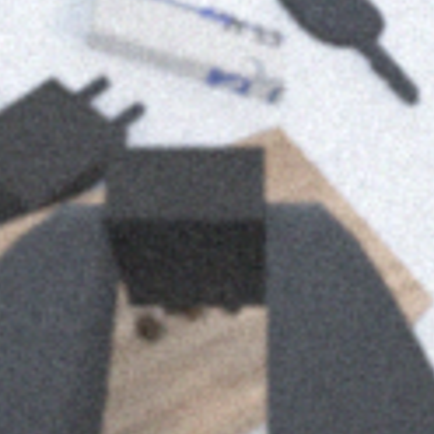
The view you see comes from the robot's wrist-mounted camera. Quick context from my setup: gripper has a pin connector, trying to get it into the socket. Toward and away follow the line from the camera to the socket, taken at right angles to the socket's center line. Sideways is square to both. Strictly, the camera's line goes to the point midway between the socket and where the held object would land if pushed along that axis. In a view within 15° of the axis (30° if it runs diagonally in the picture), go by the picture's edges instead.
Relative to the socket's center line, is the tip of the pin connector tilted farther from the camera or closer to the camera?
farther
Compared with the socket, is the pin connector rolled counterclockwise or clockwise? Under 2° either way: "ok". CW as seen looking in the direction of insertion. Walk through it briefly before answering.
Across its tip, its midline runs from [162, 306] to [242, 306]
Matched to the socket, that would run from [170, 330] to [234, 283]
So it's rolled about 39° clockwise
Answer: clockwise
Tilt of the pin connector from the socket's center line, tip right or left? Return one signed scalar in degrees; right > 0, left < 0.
+14
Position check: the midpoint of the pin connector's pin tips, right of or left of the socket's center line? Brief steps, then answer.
Tip at [202, 306], socket at [171, 316]
Gap along the axis ≈ 4.8 mm
Pushed straight in, it lands at [190, 325]
Its miss has a component of 21.7 px right
Scale that way ≈ 7.2 px/mm
Offset = 21.7 / 7.2 = 3.0 mm
Answer: right
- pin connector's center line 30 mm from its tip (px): [188, 207]
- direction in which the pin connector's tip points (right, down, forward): [0.00, 0.40, 0.92]
